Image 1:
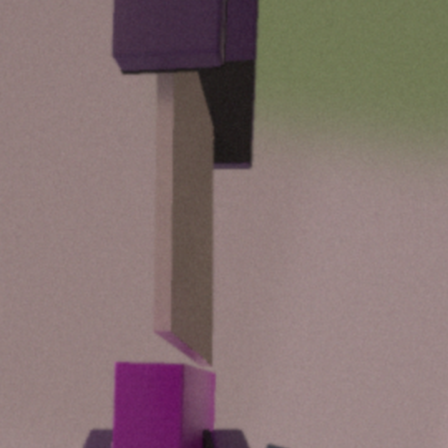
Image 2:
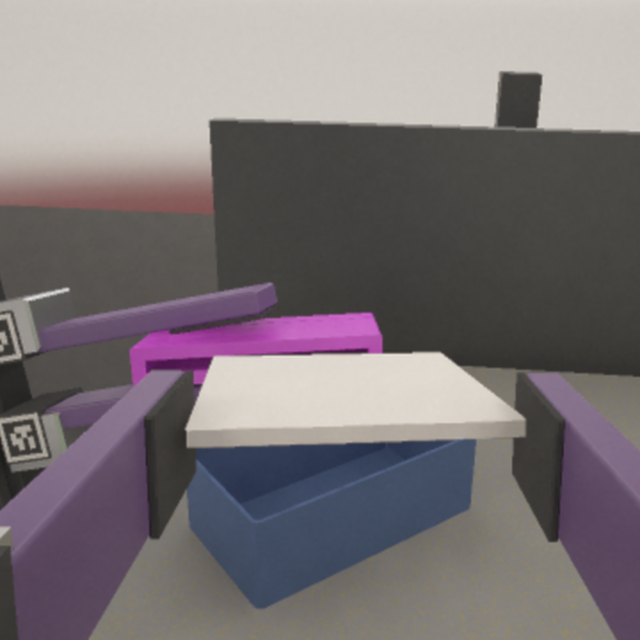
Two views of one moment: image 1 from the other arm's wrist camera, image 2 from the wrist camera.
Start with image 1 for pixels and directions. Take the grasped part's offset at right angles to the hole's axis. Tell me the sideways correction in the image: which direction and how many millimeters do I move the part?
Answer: Left, 2.6 mm
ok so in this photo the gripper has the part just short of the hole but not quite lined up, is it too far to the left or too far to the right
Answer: too far to the right
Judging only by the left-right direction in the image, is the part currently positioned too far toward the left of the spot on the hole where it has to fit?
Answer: No
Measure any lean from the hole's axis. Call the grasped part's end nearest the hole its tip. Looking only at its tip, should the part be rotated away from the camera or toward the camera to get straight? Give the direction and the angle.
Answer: Away from the camera, 4°
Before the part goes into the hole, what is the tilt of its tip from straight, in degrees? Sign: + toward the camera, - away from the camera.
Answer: +4°
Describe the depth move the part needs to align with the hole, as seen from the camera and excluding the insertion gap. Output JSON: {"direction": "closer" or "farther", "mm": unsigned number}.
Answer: {"direction": "closer", "mm": 20.8}
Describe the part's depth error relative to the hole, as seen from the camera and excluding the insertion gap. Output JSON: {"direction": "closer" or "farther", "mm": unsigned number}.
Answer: {"direction": "farther", "mm": 20.8}
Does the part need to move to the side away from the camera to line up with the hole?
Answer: No
